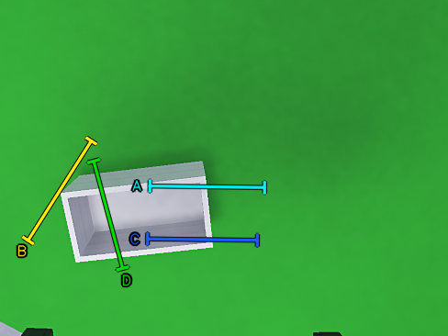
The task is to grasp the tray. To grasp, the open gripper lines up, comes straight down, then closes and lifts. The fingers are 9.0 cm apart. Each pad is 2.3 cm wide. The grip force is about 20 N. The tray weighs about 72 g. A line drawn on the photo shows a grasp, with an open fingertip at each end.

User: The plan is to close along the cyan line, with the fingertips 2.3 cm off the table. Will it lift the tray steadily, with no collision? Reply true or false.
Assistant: false
